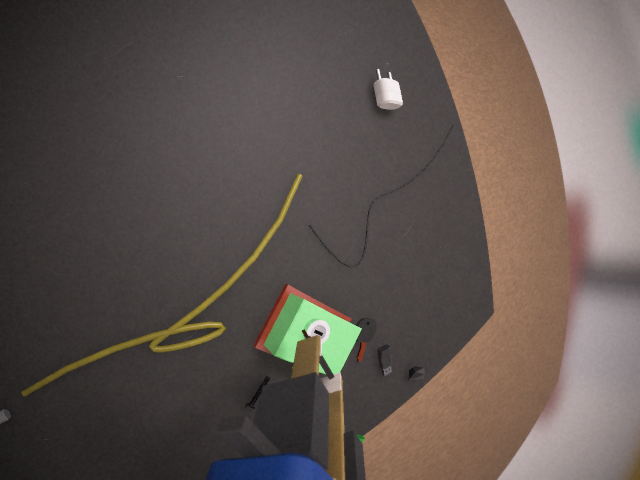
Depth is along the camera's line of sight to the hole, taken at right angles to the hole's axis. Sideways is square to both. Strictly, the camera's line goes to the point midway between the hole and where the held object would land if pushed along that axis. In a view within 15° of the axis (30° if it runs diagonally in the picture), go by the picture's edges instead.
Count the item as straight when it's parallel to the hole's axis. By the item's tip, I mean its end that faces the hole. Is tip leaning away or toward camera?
away

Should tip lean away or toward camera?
toward

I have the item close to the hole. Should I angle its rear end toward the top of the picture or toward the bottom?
Top

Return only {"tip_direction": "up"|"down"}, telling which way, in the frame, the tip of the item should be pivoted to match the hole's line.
{"tip_direction": "down"}

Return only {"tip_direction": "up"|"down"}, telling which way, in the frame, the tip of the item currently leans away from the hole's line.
{"tip_direction": "up"}

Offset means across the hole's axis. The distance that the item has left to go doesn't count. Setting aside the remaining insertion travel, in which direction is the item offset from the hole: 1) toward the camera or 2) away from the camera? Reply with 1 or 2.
1

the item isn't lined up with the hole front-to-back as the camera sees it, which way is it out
forward, toward the camera

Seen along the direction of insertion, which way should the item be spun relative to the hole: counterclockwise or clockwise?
It should be spun counterclockwise.

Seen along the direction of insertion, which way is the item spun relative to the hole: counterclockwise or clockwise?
It's spun clockwise.

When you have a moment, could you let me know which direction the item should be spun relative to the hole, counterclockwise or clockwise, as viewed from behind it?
Counterclockwise
